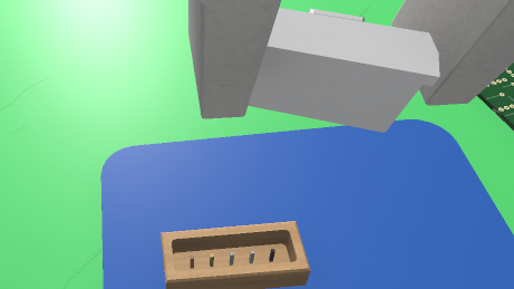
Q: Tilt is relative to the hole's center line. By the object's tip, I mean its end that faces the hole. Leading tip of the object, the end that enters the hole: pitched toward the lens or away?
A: Away
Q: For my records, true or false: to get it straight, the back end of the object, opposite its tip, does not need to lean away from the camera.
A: False
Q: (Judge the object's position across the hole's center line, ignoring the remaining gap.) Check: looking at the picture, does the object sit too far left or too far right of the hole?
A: Too far right
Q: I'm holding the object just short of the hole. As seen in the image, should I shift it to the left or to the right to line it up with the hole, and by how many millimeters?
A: To the left, 8.0 mm
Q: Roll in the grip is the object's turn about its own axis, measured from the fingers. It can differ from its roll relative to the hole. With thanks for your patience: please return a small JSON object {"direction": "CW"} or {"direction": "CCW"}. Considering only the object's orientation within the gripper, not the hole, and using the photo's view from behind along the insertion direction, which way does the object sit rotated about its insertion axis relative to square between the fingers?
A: {"direction": "CW"}
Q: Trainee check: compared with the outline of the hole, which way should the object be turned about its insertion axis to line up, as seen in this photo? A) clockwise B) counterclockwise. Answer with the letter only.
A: B
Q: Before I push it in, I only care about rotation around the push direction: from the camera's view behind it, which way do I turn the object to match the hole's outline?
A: Counterclockwise
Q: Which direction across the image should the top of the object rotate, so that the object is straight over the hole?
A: Left
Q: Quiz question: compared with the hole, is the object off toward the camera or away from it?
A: Away from it
